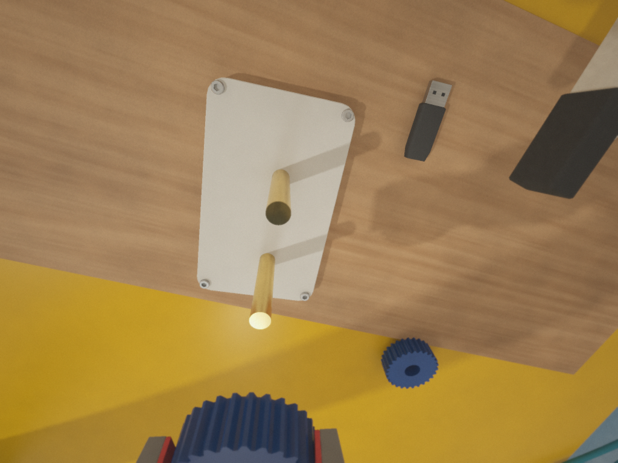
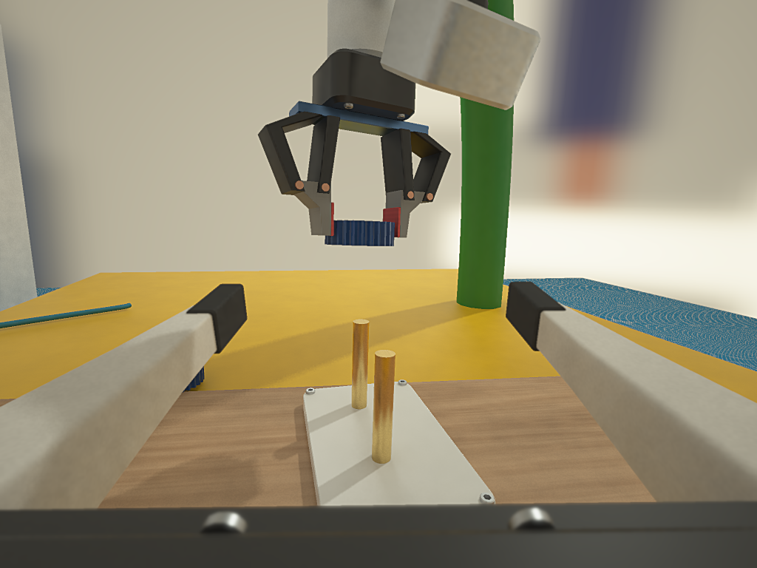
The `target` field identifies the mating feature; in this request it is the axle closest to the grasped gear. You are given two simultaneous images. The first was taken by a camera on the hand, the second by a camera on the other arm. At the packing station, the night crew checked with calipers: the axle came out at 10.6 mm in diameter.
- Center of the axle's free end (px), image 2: (361, 321)

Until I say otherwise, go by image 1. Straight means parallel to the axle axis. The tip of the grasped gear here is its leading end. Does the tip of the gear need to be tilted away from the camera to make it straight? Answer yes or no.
yes

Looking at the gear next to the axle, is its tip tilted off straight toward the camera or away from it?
Its tip is tilted off toward the camera.

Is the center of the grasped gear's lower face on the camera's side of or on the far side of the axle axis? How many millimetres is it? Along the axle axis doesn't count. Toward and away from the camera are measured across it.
Far side, 5.0 mm
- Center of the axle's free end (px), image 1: (260, 320)
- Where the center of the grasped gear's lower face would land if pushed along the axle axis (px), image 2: (357, 319)
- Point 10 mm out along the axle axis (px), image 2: (361, 306)
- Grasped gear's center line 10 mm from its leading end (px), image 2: (359, 229)
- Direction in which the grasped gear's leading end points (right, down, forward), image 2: [-0.03, 0.99, 0.11]
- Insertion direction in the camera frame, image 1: [-0.06, -0.42, 0.91]
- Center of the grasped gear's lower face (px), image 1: (250, 432)
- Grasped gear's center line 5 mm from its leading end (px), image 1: (247, 448)
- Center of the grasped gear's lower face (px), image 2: (359, 245)
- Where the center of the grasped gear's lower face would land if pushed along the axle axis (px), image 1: (261, 328)

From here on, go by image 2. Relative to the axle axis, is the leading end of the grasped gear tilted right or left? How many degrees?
0 degrees

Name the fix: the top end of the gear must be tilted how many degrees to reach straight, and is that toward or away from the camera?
4 degrees toward the camera

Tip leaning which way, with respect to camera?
Toward the camera.

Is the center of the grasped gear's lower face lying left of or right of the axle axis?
Left

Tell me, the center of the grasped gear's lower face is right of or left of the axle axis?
Left
